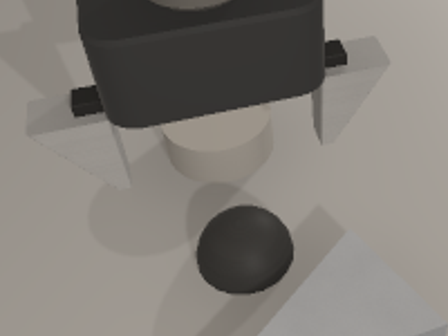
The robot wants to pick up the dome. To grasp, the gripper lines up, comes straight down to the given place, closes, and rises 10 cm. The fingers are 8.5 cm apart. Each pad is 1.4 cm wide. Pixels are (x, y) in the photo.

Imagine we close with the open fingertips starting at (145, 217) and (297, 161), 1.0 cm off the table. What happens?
The fingers miss it, and close on air.
